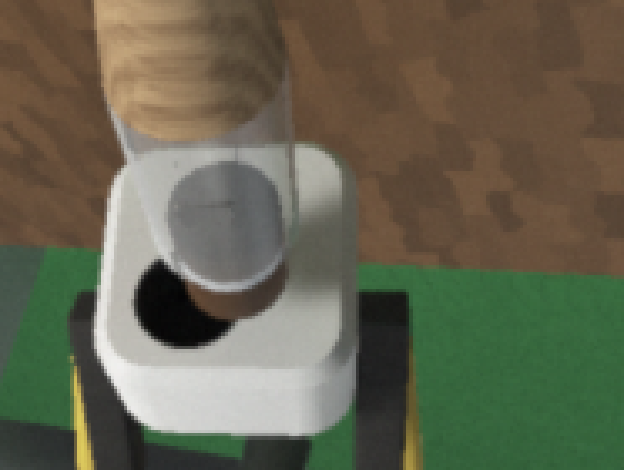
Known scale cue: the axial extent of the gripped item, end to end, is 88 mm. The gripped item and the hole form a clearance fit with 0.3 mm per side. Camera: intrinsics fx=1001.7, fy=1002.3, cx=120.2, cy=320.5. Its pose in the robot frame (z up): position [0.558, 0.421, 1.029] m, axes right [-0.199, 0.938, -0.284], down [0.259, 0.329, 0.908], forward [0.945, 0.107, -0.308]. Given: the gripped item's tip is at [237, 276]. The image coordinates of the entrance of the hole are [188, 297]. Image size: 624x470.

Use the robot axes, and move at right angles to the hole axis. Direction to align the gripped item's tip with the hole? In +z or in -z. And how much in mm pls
+z, 2 mm
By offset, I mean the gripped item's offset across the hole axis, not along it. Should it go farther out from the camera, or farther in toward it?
Farther out from the camera, 2 mm.
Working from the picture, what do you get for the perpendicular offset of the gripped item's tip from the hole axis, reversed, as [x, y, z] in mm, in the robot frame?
[2.8, -6.4, 2.0]
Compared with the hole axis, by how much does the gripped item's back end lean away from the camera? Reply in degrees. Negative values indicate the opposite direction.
0
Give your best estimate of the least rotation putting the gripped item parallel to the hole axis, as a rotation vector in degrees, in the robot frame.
[0, 0, 0]
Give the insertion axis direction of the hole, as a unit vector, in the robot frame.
[0.91, 0.42, 0.04]
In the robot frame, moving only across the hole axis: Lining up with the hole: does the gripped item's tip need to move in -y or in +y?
-y
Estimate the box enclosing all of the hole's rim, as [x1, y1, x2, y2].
[138, 252, 239, 343]
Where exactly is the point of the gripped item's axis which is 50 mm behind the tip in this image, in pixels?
[184, 25]
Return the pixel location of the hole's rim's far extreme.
[177, 254]
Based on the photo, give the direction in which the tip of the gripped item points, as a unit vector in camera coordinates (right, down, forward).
[0.20, 0.41, 0.89]
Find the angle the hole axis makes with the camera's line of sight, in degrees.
27°
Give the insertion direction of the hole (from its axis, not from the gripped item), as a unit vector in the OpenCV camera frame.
[0.20, 0.41, 0.89]
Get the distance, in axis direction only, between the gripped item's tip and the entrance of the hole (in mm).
6 mm
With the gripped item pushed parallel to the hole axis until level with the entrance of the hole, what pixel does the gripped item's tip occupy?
[240, 293]
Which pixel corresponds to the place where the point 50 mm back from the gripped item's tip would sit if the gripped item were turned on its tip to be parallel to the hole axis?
[184, 25]
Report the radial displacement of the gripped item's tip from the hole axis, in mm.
7 mm
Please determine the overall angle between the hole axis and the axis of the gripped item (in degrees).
0°
